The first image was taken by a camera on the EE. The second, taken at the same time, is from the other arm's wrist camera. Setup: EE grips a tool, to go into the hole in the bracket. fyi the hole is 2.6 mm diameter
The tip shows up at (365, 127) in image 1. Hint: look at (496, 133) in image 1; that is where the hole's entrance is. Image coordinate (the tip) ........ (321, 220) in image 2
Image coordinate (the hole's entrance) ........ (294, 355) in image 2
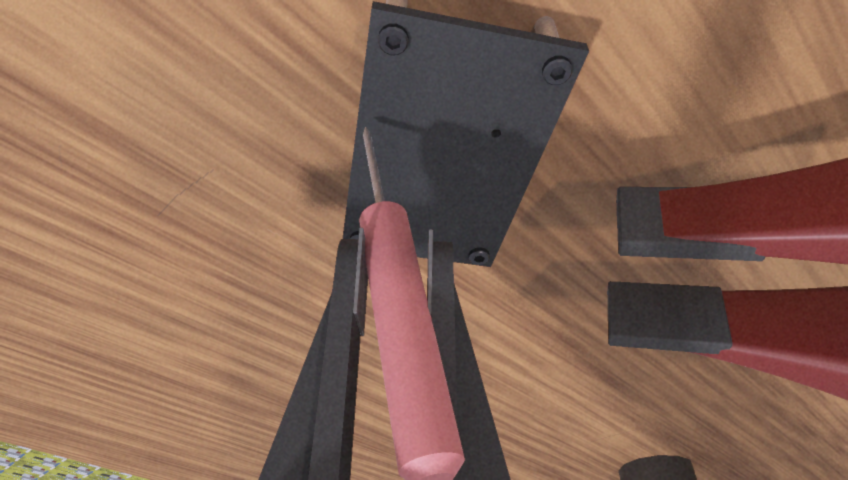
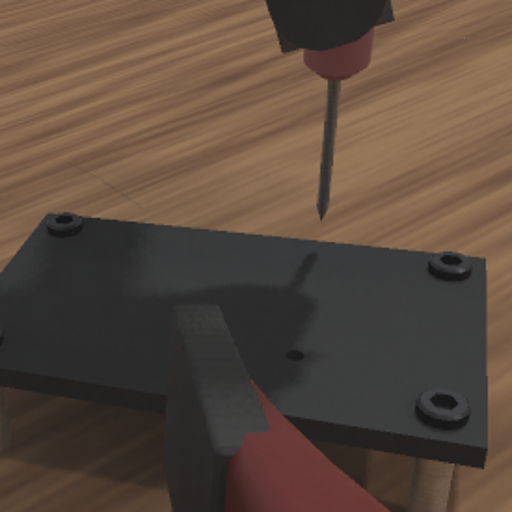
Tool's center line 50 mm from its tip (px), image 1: (398, 296)
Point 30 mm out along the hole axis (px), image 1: (506, 219)
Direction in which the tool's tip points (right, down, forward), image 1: [-0.19, -0.74, 0.65]
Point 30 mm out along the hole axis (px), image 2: (306, 165)
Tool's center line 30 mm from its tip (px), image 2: (336, 62)
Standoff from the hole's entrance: 5.2 mm
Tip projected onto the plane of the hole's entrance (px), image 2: (319, 247)
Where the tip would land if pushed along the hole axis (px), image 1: (367, 114)
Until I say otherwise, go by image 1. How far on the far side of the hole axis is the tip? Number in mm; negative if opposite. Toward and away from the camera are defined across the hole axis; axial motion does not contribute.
-5.8
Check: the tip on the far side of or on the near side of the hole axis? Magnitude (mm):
Near side, 5.8 mm
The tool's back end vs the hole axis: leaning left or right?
Right
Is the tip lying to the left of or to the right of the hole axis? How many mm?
Left, 31.8 mm
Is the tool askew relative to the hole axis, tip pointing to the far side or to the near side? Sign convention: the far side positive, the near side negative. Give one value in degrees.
0
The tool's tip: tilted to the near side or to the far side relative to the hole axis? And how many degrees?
0 degrees
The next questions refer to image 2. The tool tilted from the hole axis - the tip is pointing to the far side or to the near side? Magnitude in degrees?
Far side, 11 degrees
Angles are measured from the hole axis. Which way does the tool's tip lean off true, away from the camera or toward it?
Away
